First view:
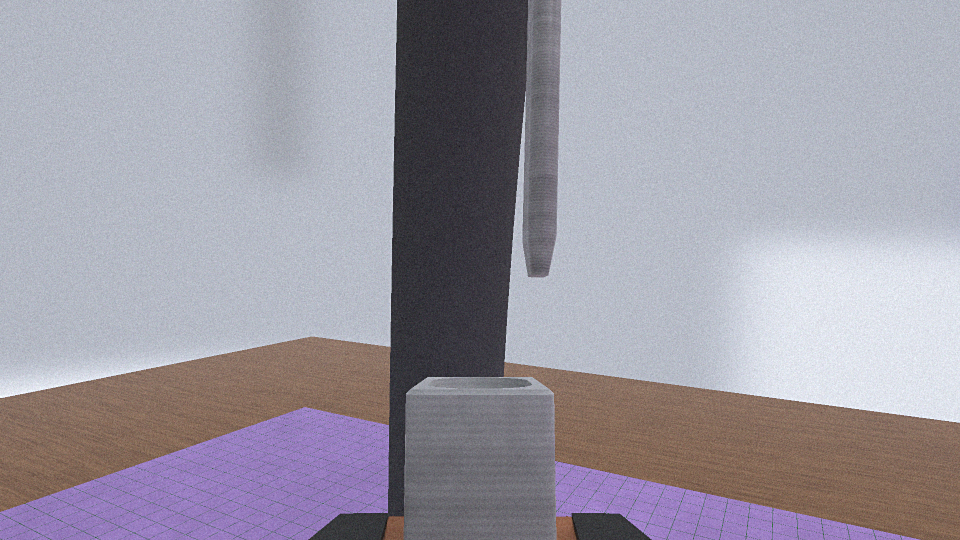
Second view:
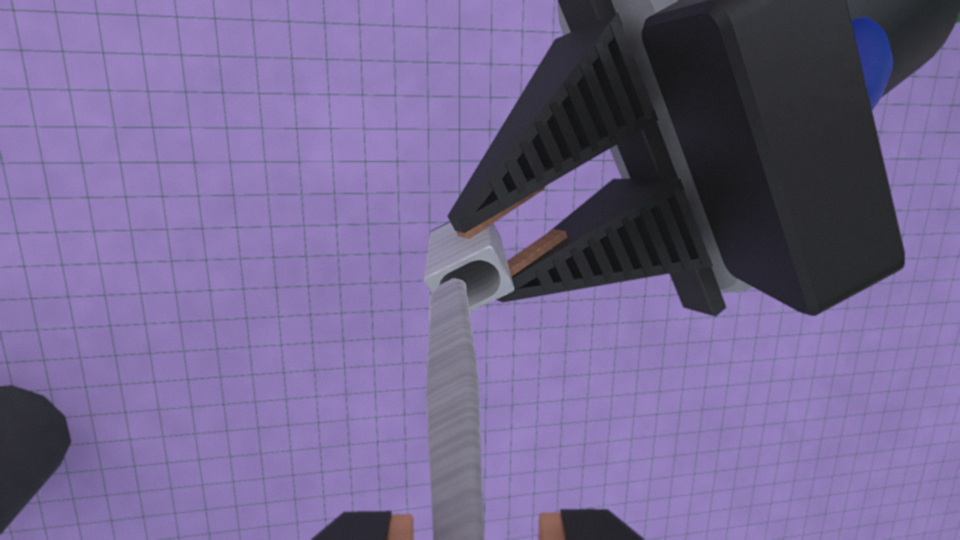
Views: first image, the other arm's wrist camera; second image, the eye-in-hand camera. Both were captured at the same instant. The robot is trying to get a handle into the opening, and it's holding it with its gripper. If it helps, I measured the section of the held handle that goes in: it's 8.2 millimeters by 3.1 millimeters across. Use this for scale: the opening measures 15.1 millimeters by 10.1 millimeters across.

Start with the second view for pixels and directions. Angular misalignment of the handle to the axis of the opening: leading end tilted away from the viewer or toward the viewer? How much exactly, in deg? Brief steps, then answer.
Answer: If it were straight, the handle would be seen about 23° from end-on
It's seen about 20° from end-on
Its tail end leans 23 - 20 = 3° toward the viewer, so its leading end points away from the viewer
=> 3° away
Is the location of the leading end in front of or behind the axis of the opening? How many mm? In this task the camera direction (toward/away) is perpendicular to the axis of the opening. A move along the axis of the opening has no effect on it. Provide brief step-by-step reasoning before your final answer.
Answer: The second view: leading end at [447, 285], opening at [469, 285]
The first view: leading end at [537, 275], opening at [480, 382]
Let g be the gap along the axis, d the offset away from the second view's camera, and s the offset to the right in the second view
s ≈ -4.8 mm
In the second view it looks -0.2 mm out along the axis: 0.39 g + 0.92 d + 0.04 s = -0.2
In the first view it looks 11.3 mm out along the axis: 1.0 g + 0.03 d - 0.06 s = 11.3
Solving: g = 11.2 mm, d = -4.7 mm
=> 4.7 mm in front
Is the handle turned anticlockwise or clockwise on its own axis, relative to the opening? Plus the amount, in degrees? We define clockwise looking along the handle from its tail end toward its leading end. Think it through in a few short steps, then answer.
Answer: Across its leading end, its midline runs from [437, 291] to [457, 280]
Matched to the opening, that would run from [437, 290] to [457, 280]
So it's rolled about 1° anticlockwise
=> 1° anticlockwise
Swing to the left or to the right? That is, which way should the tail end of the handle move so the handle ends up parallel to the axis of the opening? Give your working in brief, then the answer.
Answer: Leading end at [447, 285]
50 mm back along its center line: [453, 417]
If it were straight, that would be at [443, 433]
The difference has a component of 10.4 px to the right
At about 7.73 px/mm, that's 10.4 / 7.73 = 1.3 mm
Its tail end leans asin(1.3 / 50) = 1° that way, so its leading end points to the left
=> left
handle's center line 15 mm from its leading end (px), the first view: [541, 140]
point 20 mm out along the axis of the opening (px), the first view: [480, 190]
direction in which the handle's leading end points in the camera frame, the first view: [-0.03, 1.00, -0.08]
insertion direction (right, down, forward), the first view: [0.00, 0.99, -0.13]
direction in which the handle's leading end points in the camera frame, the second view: [-0.07, -0.31, 0.95]
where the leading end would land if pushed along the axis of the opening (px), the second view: [448, 267]
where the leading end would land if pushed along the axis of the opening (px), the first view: [539, 380]
